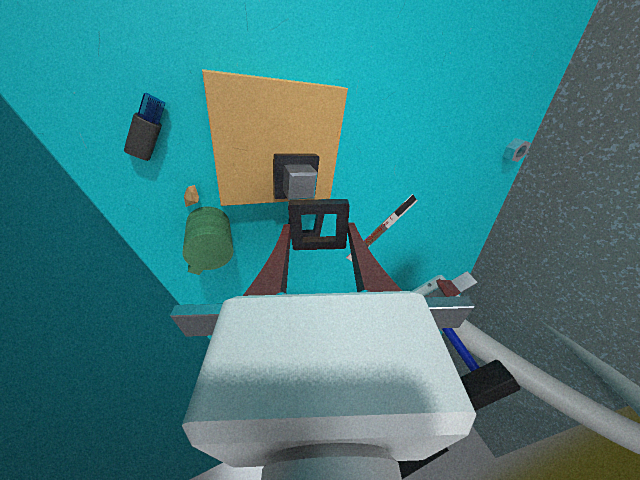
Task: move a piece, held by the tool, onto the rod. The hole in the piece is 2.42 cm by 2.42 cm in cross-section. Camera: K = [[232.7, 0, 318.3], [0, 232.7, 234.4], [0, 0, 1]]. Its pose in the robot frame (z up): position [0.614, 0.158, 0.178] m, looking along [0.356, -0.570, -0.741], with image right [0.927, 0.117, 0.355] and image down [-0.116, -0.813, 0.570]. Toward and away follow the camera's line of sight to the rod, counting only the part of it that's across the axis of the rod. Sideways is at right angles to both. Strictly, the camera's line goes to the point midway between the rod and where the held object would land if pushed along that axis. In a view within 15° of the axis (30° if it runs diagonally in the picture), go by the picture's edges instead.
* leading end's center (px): (318, 223)
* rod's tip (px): (303, 187)
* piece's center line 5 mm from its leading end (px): (319, 227)
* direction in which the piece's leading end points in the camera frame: [-0.03, -0.64, 0.77]
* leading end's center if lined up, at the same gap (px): (322, 213)
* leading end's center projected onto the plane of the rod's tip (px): (300, 196)
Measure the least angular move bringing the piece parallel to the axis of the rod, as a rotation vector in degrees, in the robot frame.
[-5, 19, 0]
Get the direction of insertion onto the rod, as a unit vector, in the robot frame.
[0.00, 0.00, -1.00]
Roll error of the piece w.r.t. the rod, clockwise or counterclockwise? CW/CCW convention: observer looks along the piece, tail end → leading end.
counterclockwise
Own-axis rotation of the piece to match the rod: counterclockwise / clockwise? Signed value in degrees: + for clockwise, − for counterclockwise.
8
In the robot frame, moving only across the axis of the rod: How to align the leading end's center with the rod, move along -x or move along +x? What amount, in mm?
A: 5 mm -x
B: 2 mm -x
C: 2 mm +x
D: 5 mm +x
C
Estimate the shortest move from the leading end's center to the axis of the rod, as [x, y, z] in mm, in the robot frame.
[1.6, 8.0, 0.0]
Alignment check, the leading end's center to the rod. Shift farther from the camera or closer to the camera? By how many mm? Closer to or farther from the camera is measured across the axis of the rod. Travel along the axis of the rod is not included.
6 mm closer
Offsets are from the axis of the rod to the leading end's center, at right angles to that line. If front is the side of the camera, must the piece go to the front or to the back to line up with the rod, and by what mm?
To the front, 6 mm.
